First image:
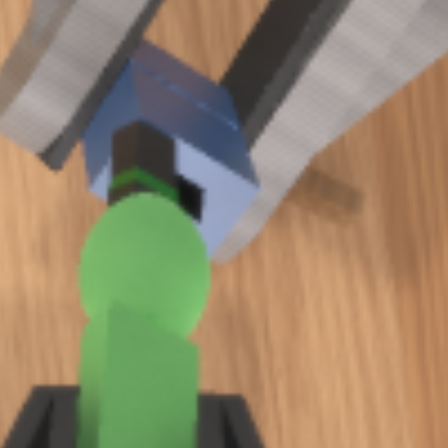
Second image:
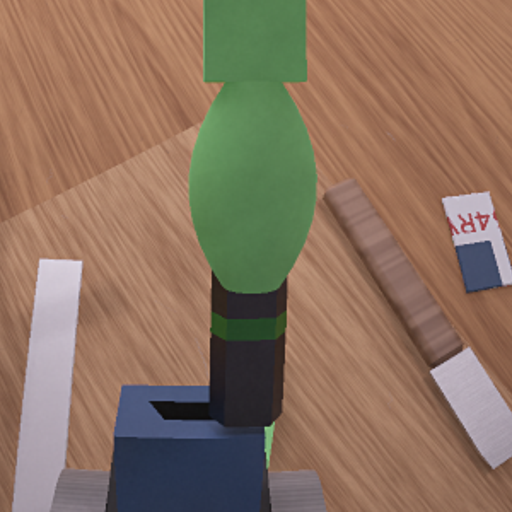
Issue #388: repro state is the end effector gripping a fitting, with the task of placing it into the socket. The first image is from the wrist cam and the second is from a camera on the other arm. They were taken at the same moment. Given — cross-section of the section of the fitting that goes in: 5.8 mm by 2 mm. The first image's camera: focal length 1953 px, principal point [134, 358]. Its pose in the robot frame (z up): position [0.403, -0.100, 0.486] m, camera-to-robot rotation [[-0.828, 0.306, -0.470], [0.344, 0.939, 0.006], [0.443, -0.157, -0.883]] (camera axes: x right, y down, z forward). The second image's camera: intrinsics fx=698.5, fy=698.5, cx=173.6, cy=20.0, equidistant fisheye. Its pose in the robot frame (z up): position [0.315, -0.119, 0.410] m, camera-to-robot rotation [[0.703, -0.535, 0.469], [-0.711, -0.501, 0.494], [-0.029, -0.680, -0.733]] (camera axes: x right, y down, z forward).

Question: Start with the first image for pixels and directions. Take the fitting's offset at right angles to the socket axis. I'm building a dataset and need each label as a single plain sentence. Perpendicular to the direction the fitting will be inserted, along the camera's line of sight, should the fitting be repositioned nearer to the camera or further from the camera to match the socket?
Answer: It should be repositioned further from the camera.
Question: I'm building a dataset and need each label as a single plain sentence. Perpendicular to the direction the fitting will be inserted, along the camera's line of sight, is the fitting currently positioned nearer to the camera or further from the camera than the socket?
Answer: It is positioned nearer to the camera.
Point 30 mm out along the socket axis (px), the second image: [191, 43]
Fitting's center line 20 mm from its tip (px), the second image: [253, 170]
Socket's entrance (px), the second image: [189, 410]
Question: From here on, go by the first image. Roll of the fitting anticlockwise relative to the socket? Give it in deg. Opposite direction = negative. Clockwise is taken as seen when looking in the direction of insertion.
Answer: 0.9
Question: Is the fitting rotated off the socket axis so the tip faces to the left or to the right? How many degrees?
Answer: 7.9 deg right
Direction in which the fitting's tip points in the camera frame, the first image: [0.03, -0.60, 0.80]
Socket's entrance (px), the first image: [175, 189]
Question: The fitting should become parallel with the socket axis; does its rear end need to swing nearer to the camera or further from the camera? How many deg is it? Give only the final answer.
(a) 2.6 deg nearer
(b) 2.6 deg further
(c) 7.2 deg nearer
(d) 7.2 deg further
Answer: c
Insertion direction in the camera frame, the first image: [-0.07, -0.47, 0.88]
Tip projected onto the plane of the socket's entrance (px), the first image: [150, 133]
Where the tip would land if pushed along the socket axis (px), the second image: [246, 431]
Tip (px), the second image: [246, 421]
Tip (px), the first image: [151, 138]
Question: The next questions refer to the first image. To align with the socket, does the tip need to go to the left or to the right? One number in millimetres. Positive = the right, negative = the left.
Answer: 0.9
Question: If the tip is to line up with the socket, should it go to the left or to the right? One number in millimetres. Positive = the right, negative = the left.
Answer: 0.9
